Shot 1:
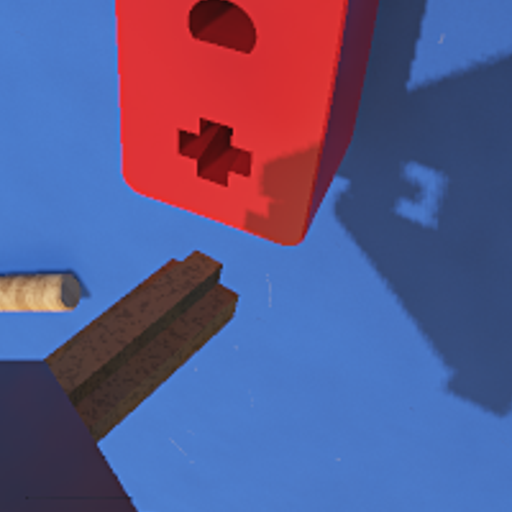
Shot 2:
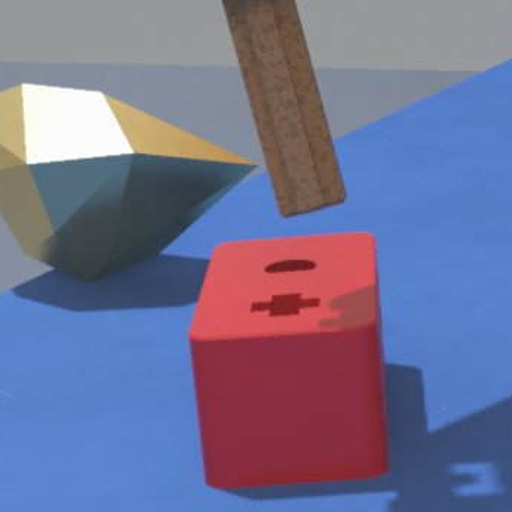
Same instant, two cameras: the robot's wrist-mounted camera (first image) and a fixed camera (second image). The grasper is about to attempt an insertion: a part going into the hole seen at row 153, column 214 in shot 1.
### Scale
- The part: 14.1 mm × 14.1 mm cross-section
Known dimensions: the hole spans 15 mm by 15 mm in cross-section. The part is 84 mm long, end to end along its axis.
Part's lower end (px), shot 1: (205, 285)
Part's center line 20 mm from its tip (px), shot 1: (140, 341)
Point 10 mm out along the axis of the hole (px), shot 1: (193, 185)
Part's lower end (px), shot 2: (314, 210)
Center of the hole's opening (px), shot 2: (285, 304)
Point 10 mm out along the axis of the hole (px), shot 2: (281, 260)
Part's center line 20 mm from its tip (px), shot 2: (289, 116)
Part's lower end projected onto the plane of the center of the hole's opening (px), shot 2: (324, 316)
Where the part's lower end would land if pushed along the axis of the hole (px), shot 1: (252, 204)

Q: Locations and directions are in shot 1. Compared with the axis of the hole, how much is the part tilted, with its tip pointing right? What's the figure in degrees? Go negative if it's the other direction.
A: 13.8

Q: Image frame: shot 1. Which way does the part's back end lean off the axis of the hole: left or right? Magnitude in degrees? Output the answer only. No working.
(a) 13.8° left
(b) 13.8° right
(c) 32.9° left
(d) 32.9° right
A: a

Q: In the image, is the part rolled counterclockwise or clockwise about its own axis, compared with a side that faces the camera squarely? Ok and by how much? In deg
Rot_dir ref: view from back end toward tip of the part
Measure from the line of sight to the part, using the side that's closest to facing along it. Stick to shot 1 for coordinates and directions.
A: 28.2° counterclockwise

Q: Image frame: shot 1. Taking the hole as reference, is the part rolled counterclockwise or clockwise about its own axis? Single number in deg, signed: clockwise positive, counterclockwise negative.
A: 0.0

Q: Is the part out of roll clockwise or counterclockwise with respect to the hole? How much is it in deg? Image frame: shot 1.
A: 0.0°

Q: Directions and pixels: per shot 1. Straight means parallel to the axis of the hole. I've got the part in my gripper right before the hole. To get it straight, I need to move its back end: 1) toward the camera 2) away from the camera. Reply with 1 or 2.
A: 2

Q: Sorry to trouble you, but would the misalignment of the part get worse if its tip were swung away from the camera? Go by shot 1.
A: Yes

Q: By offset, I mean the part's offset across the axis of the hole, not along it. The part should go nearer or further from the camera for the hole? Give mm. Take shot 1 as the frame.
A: Nearer, 6.5 mm.

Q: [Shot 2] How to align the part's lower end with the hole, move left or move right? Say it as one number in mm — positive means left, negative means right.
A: 8.0

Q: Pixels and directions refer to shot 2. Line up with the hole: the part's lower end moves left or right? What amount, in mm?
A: 8.0 mm left

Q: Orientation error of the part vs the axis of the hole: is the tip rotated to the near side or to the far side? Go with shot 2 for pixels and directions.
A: Near side
